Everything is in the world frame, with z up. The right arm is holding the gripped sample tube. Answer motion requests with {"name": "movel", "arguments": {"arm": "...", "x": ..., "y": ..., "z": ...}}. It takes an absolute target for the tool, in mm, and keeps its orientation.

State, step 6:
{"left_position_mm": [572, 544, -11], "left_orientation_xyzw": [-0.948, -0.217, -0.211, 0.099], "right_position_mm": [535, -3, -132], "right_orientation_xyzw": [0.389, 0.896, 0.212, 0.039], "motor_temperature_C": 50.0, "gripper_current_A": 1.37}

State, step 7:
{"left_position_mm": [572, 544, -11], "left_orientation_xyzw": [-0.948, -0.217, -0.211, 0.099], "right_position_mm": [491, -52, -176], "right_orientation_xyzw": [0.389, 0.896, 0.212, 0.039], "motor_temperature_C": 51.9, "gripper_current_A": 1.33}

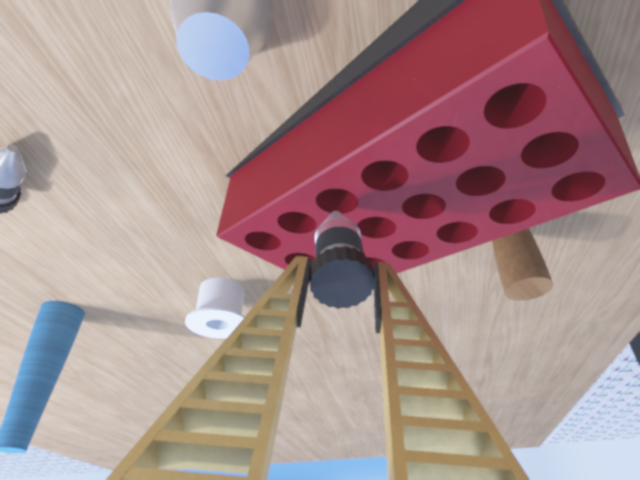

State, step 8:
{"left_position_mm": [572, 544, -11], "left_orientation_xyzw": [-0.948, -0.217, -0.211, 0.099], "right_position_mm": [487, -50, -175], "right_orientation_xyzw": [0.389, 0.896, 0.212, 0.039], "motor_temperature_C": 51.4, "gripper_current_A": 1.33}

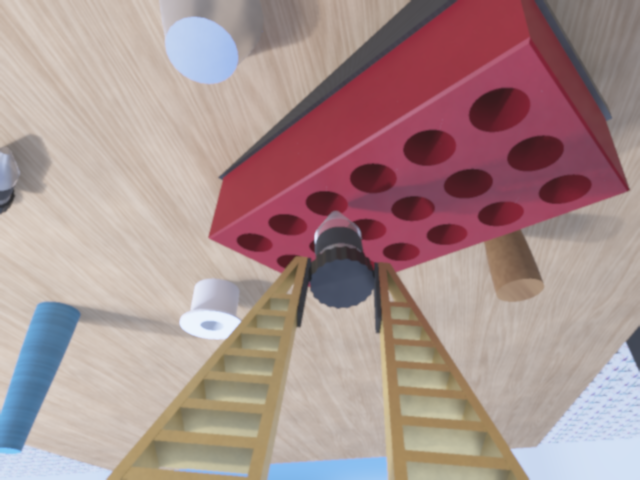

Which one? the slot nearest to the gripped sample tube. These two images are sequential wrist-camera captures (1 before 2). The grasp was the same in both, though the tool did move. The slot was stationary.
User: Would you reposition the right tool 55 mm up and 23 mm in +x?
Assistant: {"name": "movel", "arguments": {"arm": "right", "x": 510, "y": -50, "z": -120}}
